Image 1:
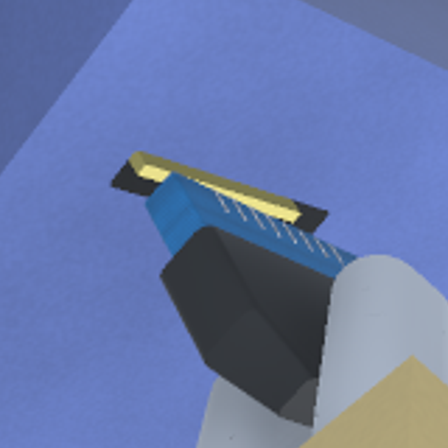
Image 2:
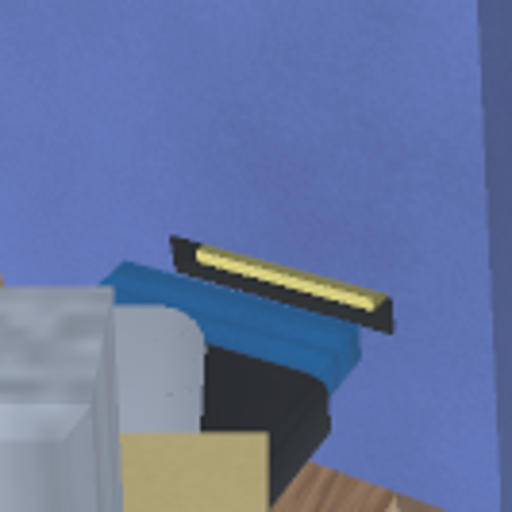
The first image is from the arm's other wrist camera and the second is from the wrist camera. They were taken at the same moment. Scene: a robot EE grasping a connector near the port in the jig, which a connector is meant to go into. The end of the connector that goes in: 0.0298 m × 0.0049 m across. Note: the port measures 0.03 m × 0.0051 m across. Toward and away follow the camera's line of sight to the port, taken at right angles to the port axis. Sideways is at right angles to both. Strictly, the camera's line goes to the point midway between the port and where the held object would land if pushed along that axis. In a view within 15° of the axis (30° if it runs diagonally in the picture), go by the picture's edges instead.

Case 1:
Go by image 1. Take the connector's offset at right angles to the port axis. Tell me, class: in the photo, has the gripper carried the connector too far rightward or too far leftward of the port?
It has carried it too far rightward.
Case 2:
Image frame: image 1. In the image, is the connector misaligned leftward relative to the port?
No
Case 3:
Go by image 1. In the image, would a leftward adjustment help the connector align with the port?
Yes
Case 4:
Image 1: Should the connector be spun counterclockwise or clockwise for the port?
Counterclockwise
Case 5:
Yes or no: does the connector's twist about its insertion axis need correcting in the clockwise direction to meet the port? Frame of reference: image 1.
No
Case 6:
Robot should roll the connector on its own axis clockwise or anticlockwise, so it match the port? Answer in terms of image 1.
anticlockwise
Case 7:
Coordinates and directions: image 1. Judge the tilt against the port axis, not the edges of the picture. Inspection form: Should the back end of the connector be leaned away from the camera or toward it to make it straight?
The back end should be leaned 6° away from the camera.
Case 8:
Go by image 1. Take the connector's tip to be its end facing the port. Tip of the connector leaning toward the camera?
No
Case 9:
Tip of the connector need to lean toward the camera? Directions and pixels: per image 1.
Yes
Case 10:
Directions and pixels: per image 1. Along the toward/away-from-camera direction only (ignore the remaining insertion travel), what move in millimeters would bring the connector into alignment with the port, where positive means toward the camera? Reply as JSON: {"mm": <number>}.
{"mm": 0.9}
